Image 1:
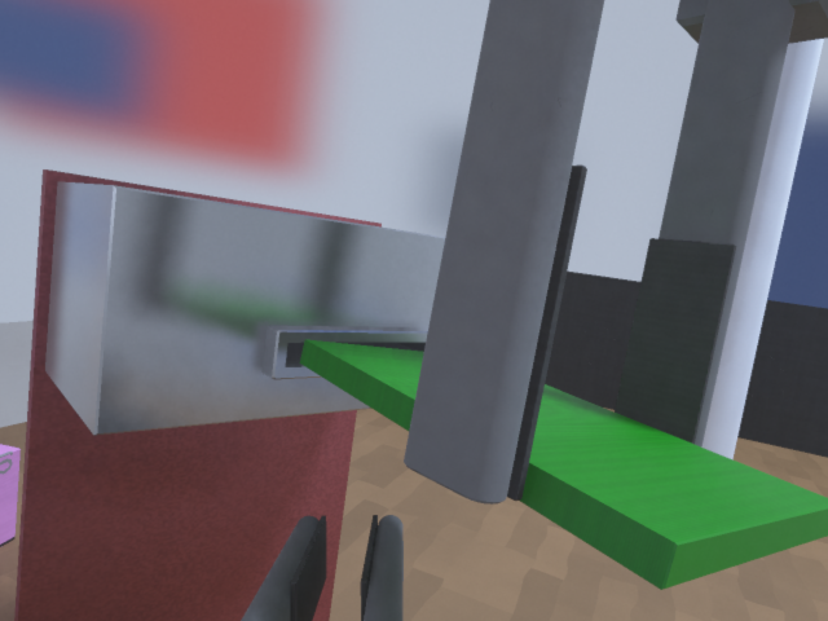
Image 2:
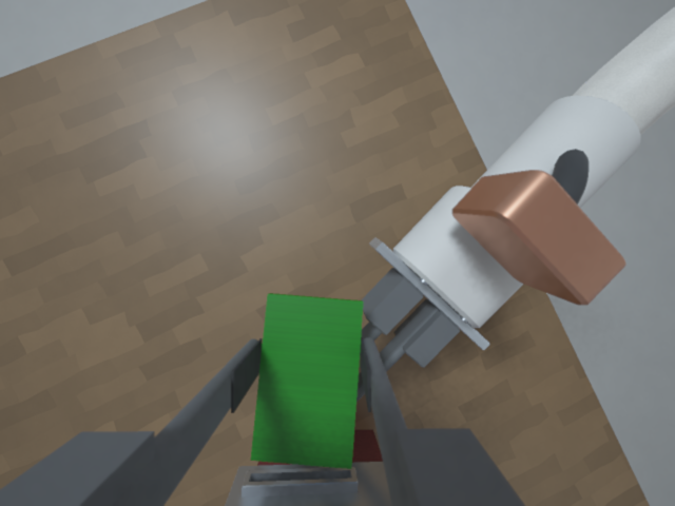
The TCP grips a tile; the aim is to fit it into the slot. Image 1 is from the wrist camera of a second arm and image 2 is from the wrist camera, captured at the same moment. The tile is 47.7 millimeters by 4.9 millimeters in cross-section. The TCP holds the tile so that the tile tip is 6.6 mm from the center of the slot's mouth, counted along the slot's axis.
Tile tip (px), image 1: [397, 359]
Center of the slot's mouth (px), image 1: [379, 353]
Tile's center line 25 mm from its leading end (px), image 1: [473, 396]
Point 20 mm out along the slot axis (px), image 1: [438, 375]
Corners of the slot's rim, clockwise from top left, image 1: [287, 342], [454, 341], [451, 361], [285, 367]
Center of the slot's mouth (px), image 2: [301, 475]
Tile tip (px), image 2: [301, 461]
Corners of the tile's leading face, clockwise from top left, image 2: [253, 454], [351, 462], [351, 469], [250, 460]
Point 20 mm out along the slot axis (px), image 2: [302, 432]
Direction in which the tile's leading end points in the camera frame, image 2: [-0.08, 0.99, -0.10]
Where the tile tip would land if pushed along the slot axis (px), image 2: [301, 476]
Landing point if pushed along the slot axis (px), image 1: [379, 352]
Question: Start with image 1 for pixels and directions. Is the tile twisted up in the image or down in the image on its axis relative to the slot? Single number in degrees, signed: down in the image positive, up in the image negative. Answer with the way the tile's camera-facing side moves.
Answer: -5
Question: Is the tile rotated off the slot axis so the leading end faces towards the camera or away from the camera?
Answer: Away
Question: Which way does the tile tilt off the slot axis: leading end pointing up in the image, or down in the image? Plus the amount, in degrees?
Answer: 3 degrees up
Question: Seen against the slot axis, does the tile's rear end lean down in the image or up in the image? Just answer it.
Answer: Down
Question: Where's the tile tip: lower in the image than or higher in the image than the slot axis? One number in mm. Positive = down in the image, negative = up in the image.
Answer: -0.1
